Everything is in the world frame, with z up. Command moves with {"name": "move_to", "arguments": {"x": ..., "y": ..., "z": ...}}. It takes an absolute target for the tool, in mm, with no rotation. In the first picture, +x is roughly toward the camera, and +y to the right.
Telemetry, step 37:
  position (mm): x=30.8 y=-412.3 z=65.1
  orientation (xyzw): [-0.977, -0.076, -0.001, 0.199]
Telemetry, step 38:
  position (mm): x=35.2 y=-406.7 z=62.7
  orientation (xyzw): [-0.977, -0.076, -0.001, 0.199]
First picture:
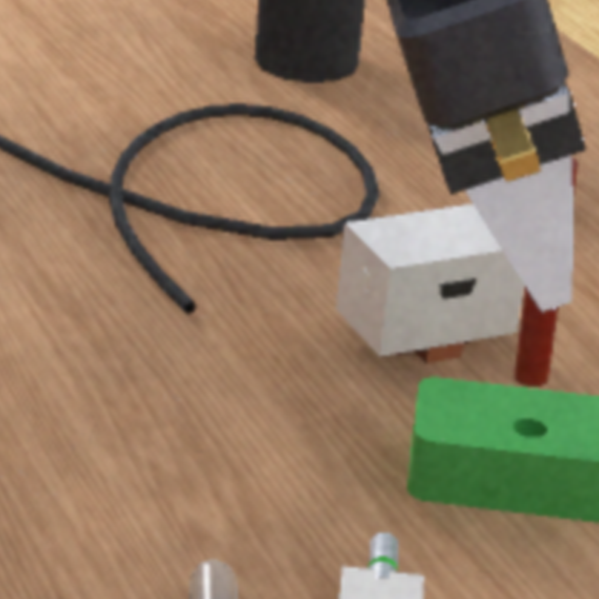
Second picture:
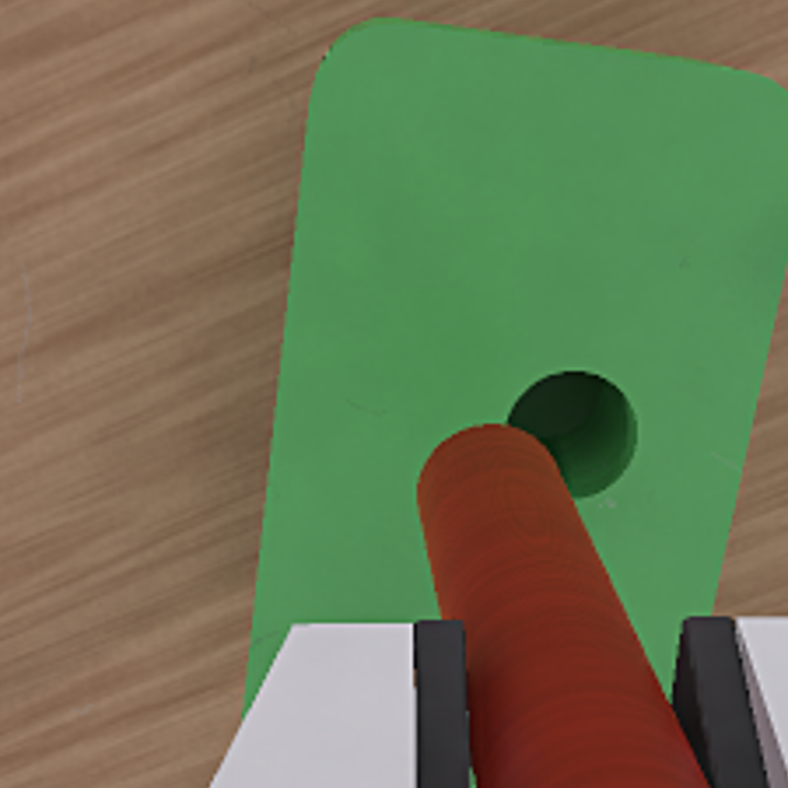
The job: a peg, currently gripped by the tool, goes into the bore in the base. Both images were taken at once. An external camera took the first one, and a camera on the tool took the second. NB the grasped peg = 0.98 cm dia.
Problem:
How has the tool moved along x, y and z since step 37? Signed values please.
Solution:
x=4.4 y=5.6 z=-2.4
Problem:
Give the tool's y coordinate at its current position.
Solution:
-406.7
